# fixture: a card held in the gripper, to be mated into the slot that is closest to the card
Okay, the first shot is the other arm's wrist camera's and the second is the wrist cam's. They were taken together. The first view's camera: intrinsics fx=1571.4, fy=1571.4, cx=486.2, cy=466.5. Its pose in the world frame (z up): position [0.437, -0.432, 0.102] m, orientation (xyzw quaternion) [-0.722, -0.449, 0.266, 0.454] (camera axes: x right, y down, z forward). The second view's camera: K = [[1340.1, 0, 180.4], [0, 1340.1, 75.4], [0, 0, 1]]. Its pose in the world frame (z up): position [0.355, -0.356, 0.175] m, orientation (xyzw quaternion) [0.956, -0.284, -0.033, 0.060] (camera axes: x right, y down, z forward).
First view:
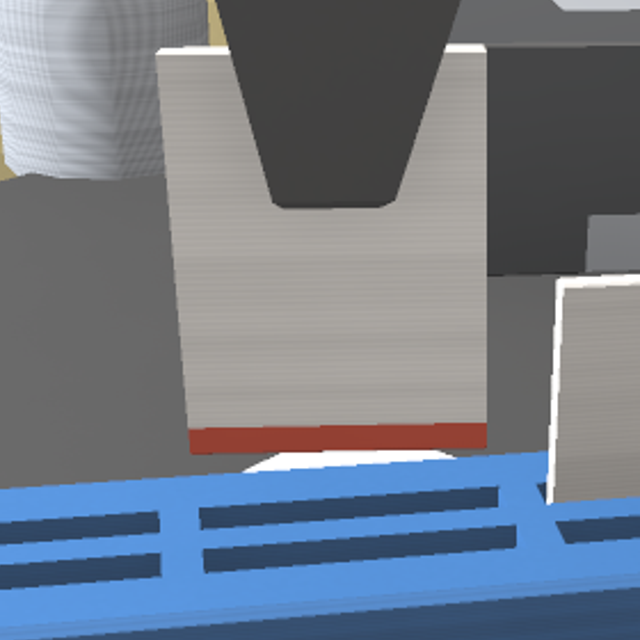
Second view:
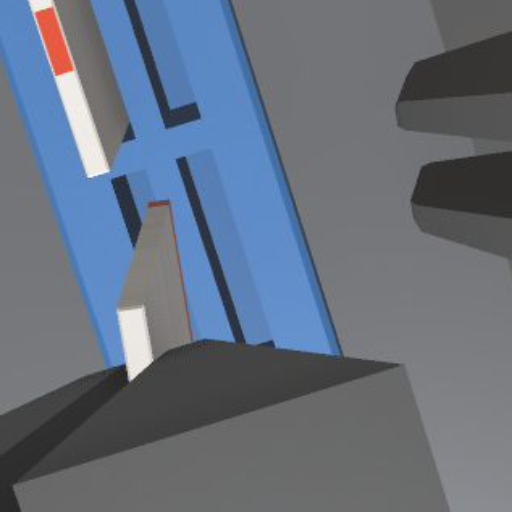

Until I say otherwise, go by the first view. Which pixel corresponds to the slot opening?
(354, 507)
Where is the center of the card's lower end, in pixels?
(339, 447)
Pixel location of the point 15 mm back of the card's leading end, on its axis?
(332, 271)
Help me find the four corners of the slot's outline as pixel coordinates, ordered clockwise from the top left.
(198, 508), (498, 486), (508, 506), (200, 529)
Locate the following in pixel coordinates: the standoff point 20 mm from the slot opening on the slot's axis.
(350, 282)
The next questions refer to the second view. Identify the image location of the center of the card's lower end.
(178, 315)
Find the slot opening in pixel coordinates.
(166, 289)
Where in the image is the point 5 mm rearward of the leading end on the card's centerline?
(175, 332)
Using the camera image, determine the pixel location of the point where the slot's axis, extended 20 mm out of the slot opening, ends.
(157, 354)
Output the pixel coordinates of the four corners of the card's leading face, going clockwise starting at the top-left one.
(149, 201), (170, 198), (207, 426), (187, 429)
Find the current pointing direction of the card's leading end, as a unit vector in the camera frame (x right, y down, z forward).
[0.05, -0.16, 0.99]
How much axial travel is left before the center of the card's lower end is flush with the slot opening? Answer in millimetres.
6.3 mm
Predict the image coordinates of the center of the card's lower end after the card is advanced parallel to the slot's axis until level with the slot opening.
(180, 296)
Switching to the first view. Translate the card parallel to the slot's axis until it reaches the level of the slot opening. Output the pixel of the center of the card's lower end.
(341, 515)
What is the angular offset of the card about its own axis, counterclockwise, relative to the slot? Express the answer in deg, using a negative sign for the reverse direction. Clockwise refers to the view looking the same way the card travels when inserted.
-8.8
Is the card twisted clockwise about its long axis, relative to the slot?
yes
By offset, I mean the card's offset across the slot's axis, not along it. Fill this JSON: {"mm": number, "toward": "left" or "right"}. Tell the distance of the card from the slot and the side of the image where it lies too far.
{"mm": 1.1, "toward": "left"}
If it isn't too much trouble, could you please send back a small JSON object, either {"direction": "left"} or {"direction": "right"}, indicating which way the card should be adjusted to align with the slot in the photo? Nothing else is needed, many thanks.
{"direction": "right"}
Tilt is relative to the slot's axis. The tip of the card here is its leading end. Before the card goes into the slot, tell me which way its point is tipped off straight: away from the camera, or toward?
Toward
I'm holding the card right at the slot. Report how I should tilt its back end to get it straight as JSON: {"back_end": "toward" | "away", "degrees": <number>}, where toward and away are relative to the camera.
{"back_end": "toward", "degrees": 1.8}
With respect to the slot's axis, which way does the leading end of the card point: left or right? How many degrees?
right, 1.2 deg
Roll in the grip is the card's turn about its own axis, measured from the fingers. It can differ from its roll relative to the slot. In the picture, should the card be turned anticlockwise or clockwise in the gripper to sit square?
anticlockwise
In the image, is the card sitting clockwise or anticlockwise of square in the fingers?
clockwise
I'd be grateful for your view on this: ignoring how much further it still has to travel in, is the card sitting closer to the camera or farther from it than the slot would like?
closer
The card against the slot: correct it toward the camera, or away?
away
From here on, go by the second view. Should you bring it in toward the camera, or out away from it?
In toward the camera
